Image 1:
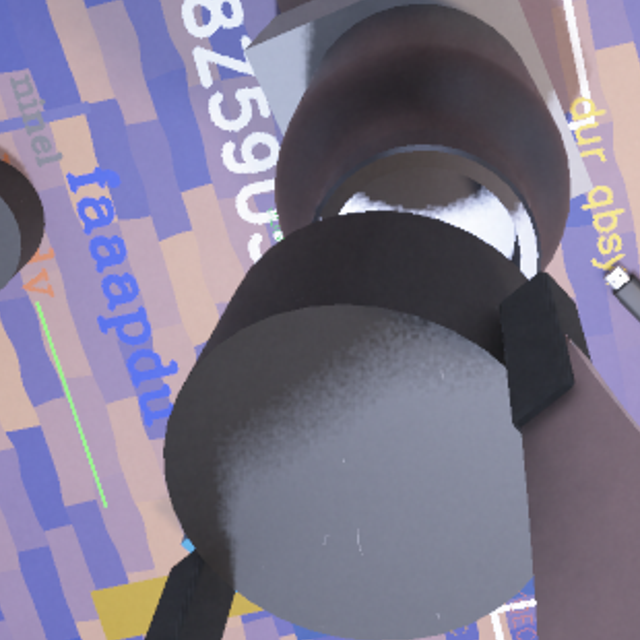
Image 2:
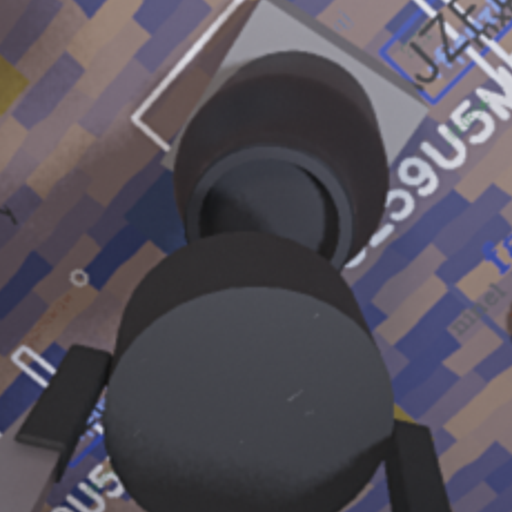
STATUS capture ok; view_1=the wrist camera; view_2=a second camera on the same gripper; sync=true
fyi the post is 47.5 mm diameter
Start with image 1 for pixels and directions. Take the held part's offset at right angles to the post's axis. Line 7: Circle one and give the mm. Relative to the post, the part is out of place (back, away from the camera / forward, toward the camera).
Forward, toward the camera, 4.6 mm

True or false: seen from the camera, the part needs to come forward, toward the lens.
False

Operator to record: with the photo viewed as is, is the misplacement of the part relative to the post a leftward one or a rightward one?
Leftward

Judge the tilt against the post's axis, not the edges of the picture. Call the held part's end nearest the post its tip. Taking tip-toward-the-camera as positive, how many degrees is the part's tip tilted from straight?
7 degrees

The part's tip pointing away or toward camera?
toward

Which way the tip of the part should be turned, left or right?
It should be turned to the left.

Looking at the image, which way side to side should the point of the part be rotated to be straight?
Left
